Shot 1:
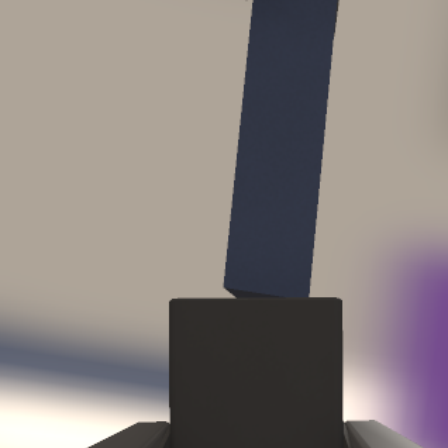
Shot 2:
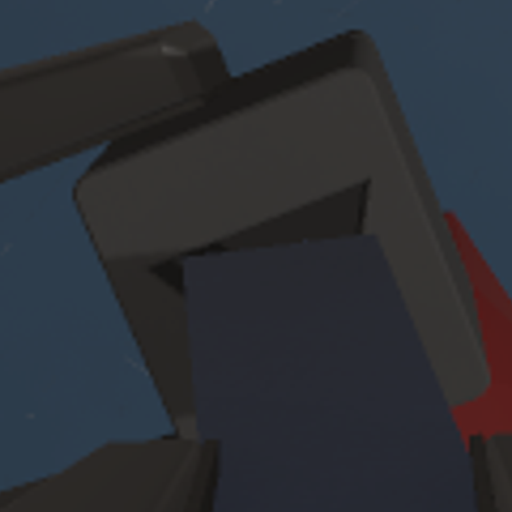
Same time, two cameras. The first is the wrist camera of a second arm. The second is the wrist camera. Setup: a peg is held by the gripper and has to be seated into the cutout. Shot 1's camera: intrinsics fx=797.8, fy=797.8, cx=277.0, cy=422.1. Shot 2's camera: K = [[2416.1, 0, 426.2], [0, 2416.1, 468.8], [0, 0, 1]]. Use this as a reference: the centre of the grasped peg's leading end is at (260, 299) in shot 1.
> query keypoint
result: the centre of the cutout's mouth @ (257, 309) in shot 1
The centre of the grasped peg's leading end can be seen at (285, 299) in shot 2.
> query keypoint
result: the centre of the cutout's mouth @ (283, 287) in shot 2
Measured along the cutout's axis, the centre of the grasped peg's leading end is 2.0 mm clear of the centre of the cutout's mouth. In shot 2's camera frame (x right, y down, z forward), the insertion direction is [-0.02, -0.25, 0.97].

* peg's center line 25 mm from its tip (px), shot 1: (273, 173)
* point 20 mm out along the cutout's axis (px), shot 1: (256, 206)
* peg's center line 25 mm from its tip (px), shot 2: (306, 382)
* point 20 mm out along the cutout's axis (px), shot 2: (273, 333)
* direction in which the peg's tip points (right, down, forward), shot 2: [-0.12, -0.32, 0.94]
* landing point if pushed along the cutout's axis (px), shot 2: (286, 295)
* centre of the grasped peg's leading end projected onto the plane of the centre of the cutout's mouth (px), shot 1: (260, 309)

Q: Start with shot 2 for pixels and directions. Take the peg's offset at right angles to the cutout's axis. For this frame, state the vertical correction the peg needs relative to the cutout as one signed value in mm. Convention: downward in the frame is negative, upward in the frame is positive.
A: +0.7 mm

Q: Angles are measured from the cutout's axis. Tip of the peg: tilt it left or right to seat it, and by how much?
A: Right by 6°

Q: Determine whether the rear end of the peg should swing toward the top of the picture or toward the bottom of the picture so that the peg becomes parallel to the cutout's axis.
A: up

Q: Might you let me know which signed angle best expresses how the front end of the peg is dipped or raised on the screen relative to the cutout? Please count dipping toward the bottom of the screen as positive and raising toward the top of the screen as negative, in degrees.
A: -4°

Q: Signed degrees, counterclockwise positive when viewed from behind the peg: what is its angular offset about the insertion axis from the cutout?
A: -16
